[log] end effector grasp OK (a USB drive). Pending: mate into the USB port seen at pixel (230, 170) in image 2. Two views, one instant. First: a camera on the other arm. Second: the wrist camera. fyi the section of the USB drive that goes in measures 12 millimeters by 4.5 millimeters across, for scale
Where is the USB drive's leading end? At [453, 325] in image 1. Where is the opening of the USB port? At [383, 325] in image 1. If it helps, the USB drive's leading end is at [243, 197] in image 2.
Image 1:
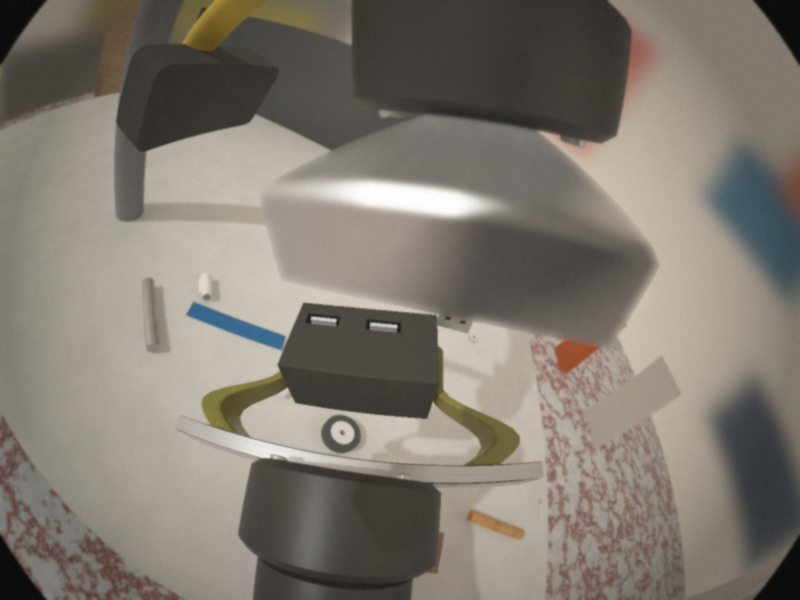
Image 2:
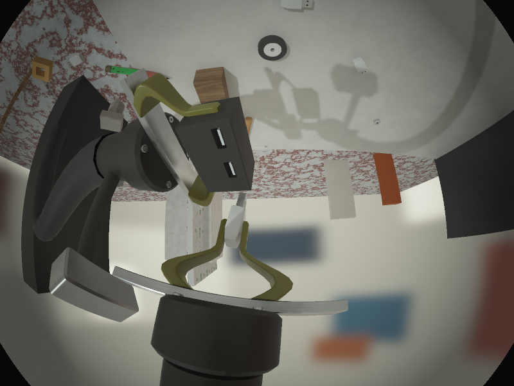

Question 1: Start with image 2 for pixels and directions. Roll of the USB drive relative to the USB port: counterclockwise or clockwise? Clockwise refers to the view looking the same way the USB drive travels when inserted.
clockwise

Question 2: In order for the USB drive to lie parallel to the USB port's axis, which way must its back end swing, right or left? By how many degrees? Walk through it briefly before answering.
Tip at [243, 197]
30 mm back along its center line: [232, 238]
If it were straight, that would be at [237, 239]
The difference has a component of 4.9 px left
At about 1.72 px/mm, that's 4.9 / 1.72 = 2.8 mm
Its back end leans asin(2.8 / 30) = 5° that way, so its tip points right
Answer: 5 degrees right

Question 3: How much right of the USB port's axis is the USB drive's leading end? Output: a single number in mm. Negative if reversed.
11.0

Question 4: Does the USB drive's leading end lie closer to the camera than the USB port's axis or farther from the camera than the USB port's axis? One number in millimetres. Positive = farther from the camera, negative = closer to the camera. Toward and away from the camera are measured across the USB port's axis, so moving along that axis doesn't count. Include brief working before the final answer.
Image 2: tip at [243, 197], USB port at [230, 170]
Image 1: tip at [453, 325], USB port at [383, 325]
Let g be the gap along the axis, d the offset away from image 2's camera, and s the offset to the right in image 2
s ≈ 11.0 mm
In image 2 it looks 15.7 mm out along the axis: 0.72 g + 0.69 d - 0.05 s = 15.7
In image 1 it looks 0.8 mm out along the axis: 0.68 g - 0.32 d + 0.66 s = 0.8
Solving: g = 1.1 mm, d = 22.4 mm
Answer: 22.4

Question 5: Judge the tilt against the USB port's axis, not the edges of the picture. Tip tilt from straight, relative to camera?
2° toward the camera.

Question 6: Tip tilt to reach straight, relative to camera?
2° away from the camera.
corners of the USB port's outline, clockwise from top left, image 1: [366, 318], [401, 322], [400, 332], [364, 329]
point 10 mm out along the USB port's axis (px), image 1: [384, 305]
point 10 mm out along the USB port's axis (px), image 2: [227, 183]
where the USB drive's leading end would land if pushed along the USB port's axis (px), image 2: [243, 196]
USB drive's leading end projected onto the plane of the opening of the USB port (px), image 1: [452, 327]

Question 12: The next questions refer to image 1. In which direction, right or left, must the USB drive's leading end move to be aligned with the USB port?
left
